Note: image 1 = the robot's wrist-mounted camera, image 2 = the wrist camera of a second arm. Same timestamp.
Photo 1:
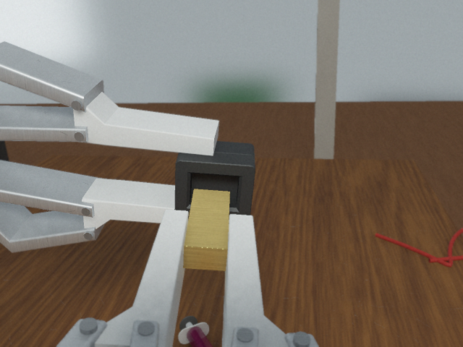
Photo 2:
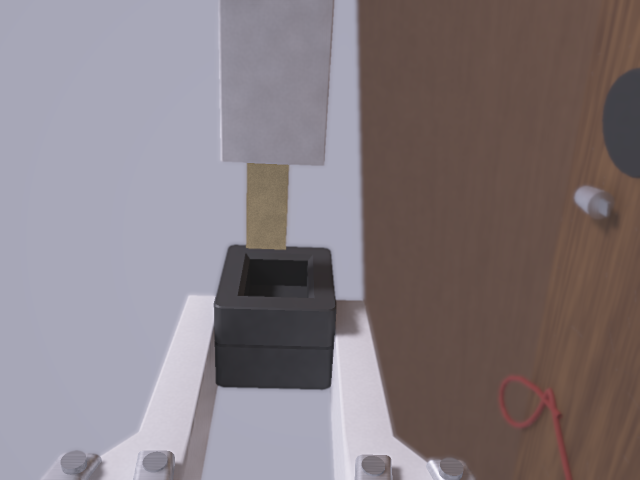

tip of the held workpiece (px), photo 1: [211, 200]
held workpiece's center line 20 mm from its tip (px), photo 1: [208, 226]
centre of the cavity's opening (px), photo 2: [277, 273]
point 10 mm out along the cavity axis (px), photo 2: [278, 240]
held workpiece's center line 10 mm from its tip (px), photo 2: [268, 200]
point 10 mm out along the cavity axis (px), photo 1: [212, 203]
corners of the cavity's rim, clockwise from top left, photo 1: [190, 174], [239, 178], [236, 209], [189, 206]

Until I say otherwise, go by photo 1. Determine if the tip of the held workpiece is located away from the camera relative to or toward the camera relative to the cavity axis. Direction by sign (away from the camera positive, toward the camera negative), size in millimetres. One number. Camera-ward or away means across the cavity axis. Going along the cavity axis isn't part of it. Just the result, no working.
-2.9

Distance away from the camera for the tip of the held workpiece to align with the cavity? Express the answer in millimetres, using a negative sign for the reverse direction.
2.9

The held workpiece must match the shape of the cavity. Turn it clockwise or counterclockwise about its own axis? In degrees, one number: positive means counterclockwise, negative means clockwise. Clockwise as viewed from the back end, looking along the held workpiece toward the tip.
0
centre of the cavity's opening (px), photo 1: [213, 192]

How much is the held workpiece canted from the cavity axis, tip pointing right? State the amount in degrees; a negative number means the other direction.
0

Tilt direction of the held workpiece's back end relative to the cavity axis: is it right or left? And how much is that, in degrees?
0 degrees
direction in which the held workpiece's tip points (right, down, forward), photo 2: [-0.05, 0.91, 0.42]
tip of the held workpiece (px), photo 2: [267, 235]
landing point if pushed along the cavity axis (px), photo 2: [266, 274]
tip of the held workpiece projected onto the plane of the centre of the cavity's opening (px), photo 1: [212, 187]
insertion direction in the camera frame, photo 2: [-0.05, 0.91, 0.42]

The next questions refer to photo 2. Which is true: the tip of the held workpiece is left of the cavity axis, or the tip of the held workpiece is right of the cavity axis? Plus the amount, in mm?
3.0 mm left

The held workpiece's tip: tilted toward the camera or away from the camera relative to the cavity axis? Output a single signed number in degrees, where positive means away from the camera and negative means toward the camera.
0
